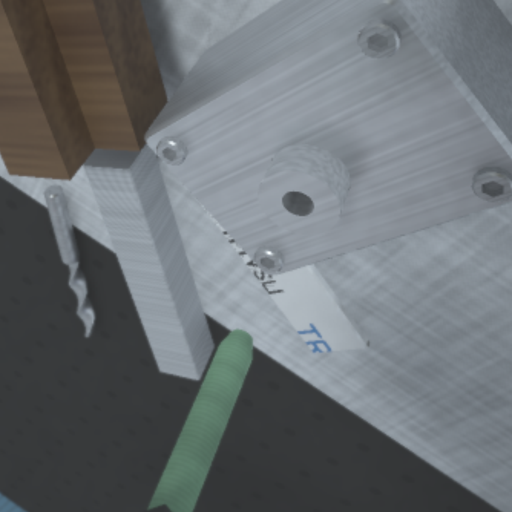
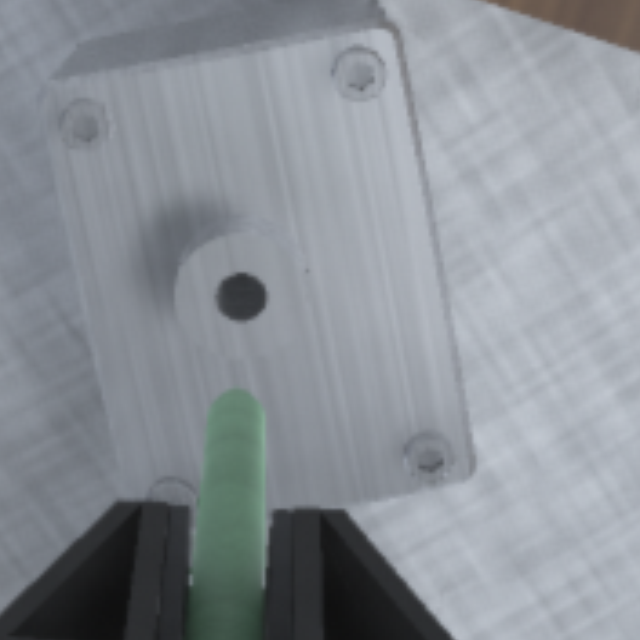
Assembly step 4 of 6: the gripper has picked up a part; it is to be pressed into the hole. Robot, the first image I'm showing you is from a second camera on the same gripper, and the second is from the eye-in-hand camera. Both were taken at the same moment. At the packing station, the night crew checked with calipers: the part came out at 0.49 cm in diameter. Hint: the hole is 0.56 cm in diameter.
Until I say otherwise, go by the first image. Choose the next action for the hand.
It's lined up and straight, so guide it straight in.
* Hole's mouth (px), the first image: (297, 203)
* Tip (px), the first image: (242, 336)
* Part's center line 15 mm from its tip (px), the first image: (205, 425)
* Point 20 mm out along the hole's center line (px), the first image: (263, 286)
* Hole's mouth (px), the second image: (241, 297)
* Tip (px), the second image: (237, 404)
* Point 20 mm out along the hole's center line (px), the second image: (238, 363)
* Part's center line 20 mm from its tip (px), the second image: (231, 505)
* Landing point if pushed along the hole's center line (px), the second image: (242, 297)
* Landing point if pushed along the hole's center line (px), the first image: (297, 203)
